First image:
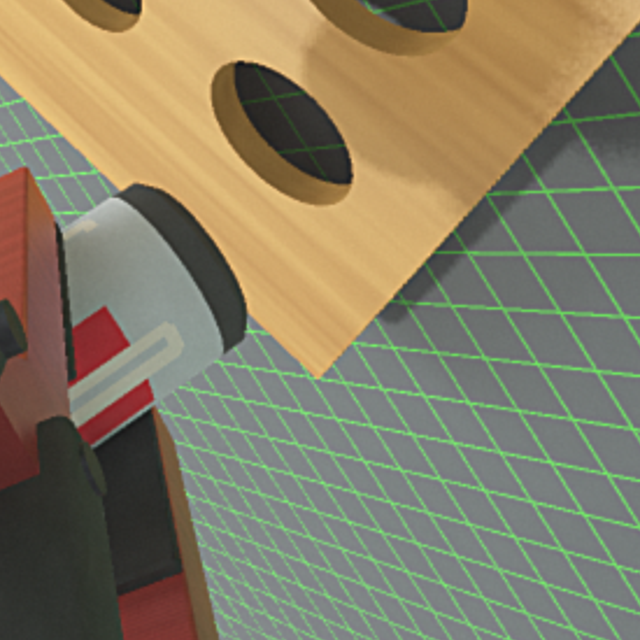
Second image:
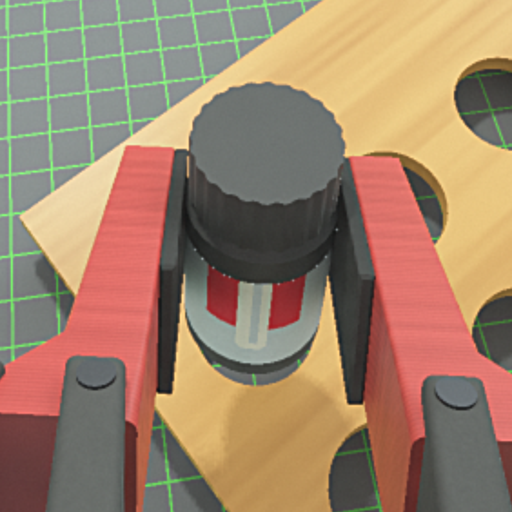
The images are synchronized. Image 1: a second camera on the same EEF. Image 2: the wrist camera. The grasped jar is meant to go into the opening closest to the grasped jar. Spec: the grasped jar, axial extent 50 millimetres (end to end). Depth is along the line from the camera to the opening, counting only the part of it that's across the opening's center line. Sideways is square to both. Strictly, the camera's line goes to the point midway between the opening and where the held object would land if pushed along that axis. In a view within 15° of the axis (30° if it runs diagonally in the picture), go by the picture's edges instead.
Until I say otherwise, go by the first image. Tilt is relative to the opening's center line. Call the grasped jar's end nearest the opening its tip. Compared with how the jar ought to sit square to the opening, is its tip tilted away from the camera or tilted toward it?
Toward it
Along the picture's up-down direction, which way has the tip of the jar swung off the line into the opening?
Downward
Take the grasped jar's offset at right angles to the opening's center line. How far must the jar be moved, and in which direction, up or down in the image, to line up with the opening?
4.7 mm up
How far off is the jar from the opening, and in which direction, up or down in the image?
4.7 mm down
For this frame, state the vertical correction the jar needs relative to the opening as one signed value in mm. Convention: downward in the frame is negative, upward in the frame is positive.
+4.7 mm
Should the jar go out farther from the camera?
Yes
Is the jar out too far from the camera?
No
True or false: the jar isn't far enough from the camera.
True
